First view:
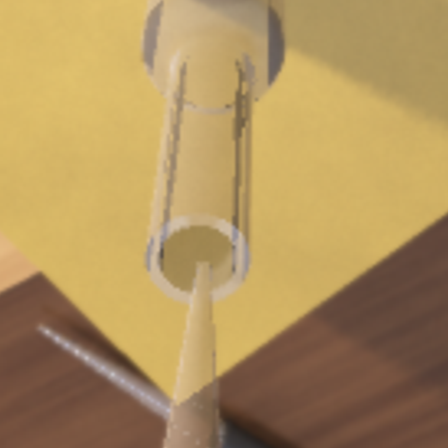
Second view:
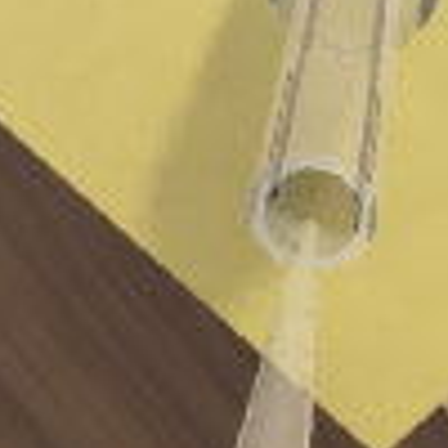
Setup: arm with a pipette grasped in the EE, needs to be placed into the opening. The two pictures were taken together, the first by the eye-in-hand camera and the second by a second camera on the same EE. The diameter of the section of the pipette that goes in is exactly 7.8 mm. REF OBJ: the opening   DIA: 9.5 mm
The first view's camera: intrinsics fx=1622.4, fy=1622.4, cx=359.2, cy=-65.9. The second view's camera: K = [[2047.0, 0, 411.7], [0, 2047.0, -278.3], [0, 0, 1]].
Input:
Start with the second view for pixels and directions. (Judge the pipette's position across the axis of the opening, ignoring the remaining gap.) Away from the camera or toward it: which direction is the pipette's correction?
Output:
Toward the camera.
